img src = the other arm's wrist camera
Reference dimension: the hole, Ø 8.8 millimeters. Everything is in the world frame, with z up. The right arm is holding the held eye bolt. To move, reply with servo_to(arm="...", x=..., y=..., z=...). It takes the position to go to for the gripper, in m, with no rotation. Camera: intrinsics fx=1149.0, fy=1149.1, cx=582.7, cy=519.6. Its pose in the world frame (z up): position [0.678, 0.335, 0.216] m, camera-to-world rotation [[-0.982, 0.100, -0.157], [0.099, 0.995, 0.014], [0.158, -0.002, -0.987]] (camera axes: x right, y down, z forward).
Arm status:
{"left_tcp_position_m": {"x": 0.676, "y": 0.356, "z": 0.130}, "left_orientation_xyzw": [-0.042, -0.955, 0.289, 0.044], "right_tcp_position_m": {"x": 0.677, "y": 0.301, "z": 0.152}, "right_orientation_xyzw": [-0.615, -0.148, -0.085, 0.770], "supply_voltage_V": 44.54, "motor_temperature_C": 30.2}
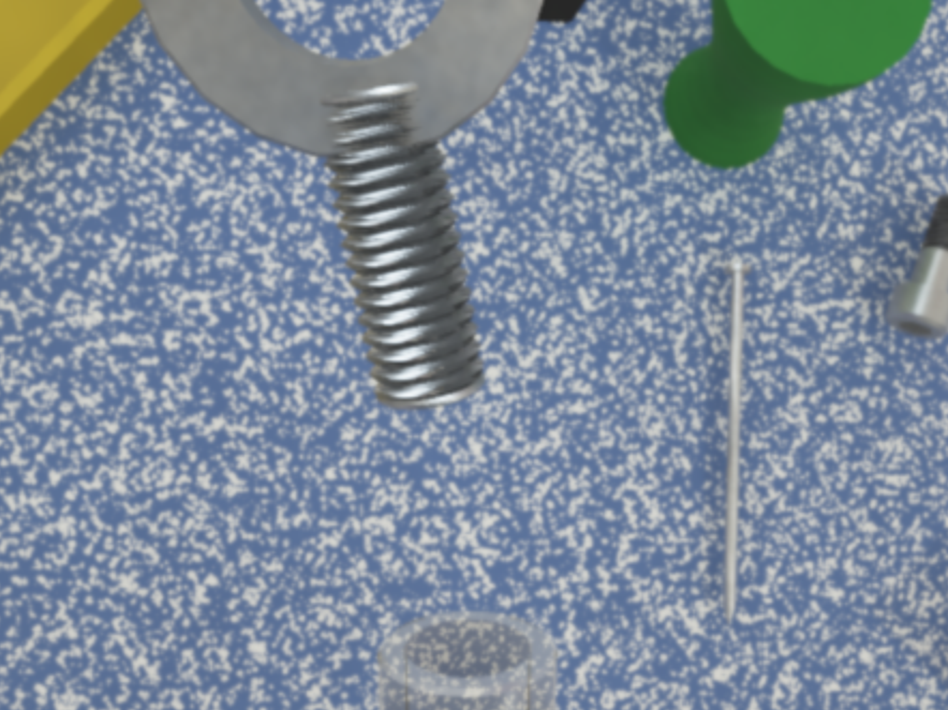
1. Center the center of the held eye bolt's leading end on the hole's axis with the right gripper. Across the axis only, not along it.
servo_to(arm="right", x=0.675, y=0.303, z=0.158)
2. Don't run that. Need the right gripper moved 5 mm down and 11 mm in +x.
servo_to(arm="right", x=0.688, y=0.301, z=0.147)
